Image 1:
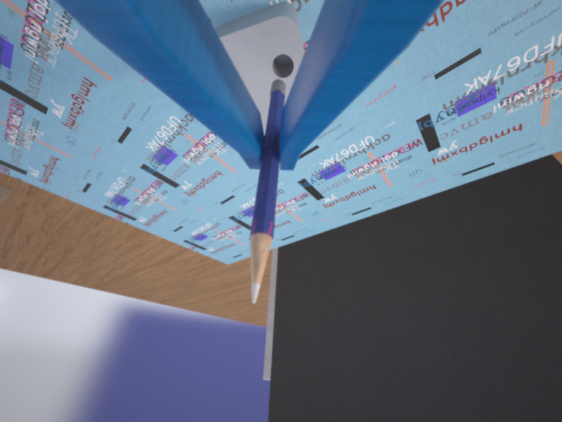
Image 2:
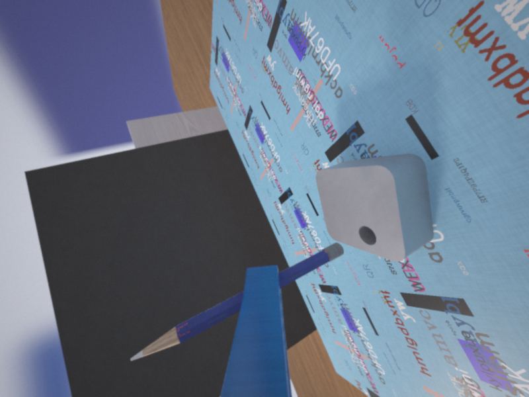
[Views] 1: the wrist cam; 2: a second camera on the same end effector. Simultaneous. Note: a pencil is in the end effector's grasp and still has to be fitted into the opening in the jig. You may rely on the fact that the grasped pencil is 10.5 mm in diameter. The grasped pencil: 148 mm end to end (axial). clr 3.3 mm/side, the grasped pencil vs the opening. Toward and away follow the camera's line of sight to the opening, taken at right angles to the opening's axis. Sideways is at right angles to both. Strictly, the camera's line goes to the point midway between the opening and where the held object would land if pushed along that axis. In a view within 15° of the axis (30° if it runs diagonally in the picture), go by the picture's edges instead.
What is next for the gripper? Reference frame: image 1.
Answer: It's lined up and straight, so push it straight in.
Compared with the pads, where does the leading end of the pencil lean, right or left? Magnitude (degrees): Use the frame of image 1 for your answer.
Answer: Right, 1 deg
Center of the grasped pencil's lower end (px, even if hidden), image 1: (278, 86)
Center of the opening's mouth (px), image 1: (282, 66)
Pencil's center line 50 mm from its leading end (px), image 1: (273, 128)
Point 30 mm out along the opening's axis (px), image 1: (281, 85)
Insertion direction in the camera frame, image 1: [0.04, -0.82, 0.58]
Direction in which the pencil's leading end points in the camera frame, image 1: [0.05, -0.81, 0.58]
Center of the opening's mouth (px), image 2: (367, 235)
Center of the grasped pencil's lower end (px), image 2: (339, 248)
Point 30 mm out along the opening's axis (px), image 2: (340, 249)
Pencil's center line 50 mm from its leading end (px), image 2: (286, 276)
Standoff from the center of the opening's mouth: 31 mm
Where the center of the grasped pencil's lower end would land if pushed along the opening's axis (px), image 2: (367, 233)
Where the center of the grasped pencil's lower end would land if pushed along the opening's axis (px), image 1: (280, 67)
